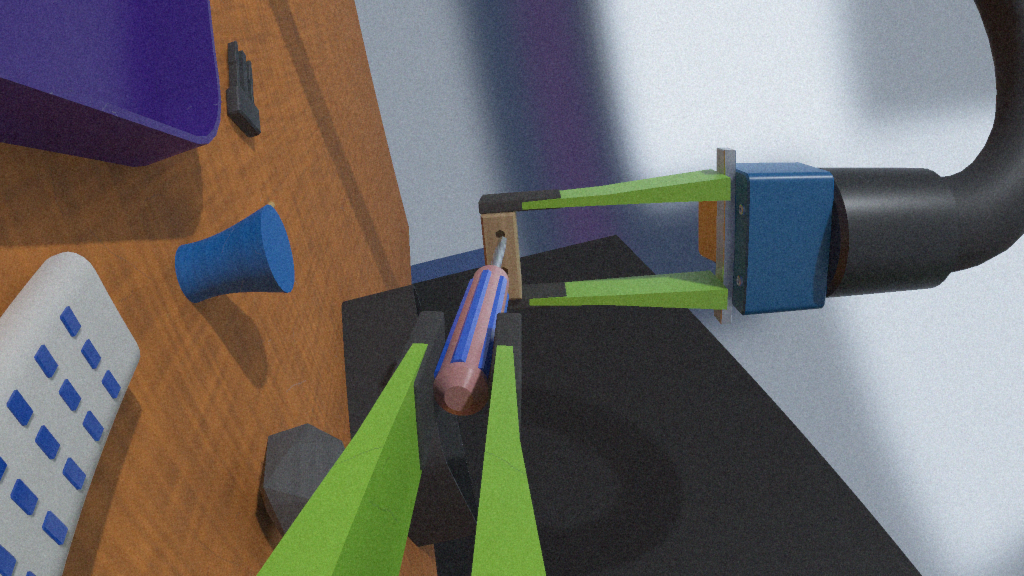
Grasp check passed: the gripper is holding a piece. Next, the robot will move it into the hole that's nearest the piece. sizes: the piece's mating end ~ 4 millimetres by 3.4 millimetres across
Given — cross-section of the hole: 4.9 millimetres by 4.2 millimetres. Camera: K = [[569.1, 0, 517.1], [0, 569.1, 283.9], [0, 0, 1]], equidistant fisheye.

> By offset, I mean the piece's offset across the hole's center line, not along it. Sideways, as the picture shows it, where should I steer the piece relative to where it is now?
Further left
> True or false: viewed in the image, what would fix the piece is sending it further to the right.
False
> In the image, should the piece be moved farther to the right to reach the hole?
No
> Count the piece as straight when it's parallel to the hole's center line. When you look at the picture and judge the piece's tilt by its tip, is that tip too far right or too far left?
The tip is too far right.
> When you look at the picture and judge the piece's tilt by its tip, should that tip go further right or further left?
The tip should go further left.
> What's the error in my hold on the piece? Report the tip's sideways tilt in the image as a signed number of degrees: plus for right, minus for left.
2°
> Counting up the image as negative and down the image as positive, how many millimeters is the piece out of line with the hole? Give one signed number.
-1.7 mm
